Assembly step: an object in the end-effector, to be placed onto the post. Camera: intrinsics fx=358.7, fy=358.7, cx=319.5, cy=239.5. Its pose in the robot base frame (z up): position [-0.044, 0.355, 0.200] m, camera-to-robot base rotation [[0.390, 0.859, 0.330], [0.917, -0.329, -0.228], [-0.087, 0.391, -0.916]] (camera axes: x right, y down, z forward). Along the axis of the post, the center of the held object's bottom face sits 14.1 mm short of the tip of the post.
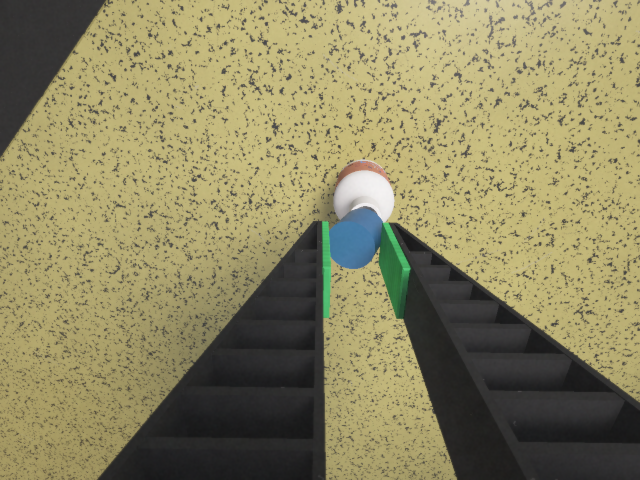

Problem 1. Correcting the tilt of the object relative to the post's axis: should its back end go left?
no
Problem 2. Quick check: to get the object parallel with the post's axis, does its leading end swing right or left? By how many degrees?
16.5 degrees left
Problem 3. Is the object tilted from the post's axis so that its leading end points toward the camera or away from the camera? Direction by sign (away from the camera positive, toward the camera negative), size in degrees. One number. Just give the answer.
+3.4
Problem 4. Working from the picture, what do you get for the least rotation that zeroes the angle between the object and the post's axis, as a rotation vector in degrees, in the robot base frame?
[-15, 8, 0]
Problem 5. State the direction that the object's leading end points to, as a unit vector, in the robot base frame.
[0.14, 0.26, -0.96]
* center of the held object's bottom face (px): (362, 230)
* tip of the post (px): (364, 218)
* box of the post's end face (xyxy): [348, 203, 381, 233]
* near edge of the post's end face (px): (363, 203)
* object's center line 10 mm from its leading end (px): (355, 238)
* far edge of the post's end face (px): (365, 233)
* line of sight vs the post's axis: 19.8 degrees
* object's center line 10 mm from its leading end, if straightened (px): (363, 240)
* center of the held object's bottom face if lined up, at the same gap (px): (365, 231)
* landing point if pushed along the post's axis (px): (362, 218)
